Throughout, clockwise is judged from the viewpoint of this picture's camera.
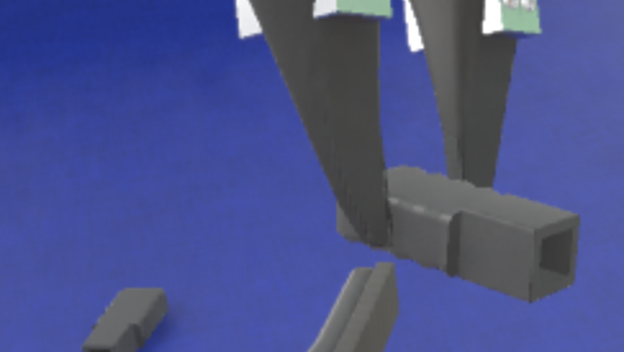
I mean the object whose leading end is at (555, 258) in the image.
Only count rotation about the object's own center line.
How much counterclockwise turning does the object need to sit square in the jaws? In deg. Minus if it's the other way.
-7
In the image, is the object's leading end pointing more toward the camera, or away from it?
toward
